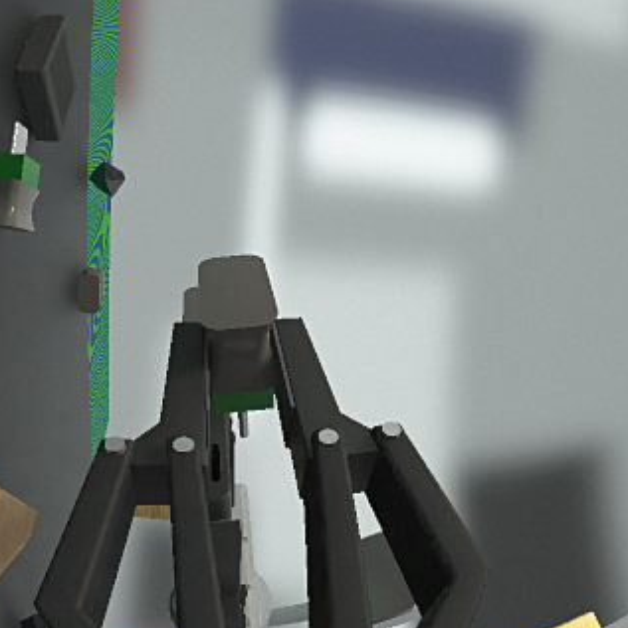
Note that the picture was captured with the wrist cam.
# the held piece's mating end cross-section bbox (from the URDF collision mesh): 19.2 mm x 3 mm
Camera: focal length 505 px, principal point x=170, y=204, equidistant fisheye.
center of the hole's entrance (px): x=215, y=462
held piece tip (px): x=242, y=419
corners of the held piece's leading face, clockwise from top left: x=236, y=403, x=244, y=402, x=248, y=437, x=240, y=438
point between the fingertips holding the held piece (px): x=238, y=341
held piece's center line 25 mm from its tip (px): x=239, y=365
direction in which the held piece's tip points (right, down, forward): [0.12, 0.93, 0.35]
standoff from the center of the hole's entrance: 20 mm
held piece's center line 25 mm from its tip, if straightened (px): x=242, y=365
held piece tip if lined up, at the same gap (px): x=213, y=425
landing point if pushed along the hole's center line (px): x=242, y=456
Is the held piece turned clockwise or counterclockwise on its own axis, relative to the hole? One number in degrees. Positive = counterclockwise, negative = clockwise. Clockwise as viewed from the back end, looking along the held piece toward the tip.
0
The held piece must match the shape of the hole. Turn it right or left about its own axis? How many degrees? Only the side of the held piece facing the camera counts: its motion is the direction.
0 degrees
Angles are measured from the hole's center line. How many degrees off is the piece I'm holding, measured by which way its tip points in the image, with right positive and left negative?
2°
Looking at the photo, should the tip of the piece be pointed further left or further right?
It should be pointed further left.
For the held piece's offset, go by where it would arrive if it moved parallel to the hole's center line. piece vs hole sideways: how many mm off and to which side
10 mm, right
